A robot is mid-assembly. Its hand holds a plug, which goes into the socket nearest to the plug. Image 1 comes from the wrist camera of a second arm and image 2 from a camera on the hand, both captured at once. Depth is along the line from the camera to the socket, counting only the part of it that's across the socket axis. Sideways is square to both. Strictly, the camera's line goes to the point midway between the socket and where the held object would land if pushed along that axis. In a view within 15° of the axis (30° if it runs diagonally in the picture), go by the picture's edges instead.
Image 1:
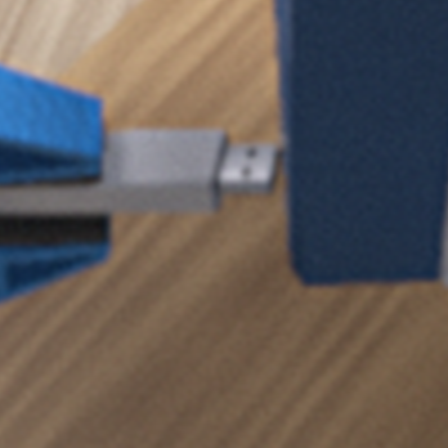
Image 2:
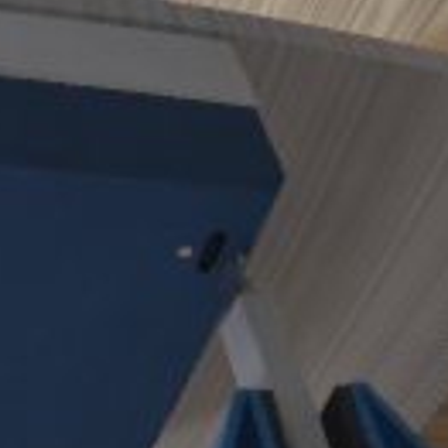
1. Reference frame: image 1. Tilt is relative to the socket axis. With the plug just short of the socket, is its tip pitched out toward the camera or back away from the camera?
Out toward the camera
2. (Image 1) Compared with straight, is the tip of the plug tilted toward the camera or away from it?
The tip is tilted 14° toward the camera.
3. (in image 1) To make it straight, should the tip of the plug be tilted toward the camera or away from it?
The tip should be tilted 14° away from the camera.
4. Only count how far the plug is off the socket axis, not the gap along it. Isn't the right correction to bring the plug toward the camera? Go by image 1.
Yes
